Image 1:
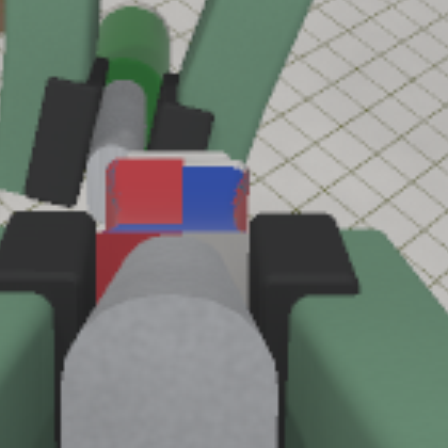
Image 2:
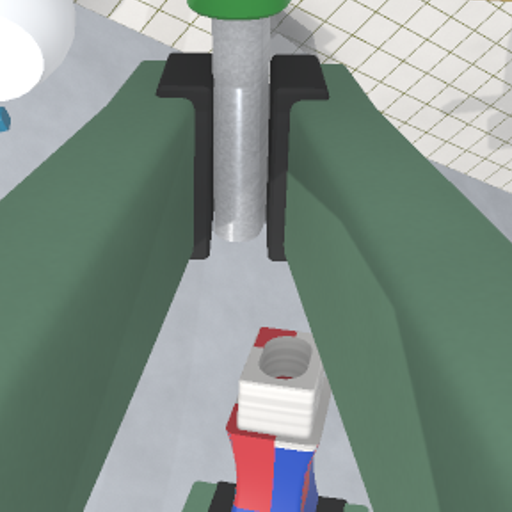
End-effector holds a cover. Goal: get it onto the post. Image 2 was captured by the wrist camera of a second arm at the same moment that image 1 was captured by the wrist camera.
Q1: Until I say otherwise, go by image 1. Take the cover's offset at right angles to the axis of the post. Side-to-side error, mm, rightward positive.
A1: 8.2 mm

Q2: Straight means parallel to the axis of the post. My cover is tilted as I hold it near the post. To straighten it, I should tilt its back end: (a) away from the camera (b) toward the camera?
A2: a

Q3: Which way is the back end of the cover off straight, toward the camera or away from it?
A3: Toward the camera, by 5°.

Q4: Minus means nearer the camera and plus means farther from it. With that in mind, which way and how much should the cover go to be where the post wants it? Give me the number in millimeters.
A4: +4.2 mm

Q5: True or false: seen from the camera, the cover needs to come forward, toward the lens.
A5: False

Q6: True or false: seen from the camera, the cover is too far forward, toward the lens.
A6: True
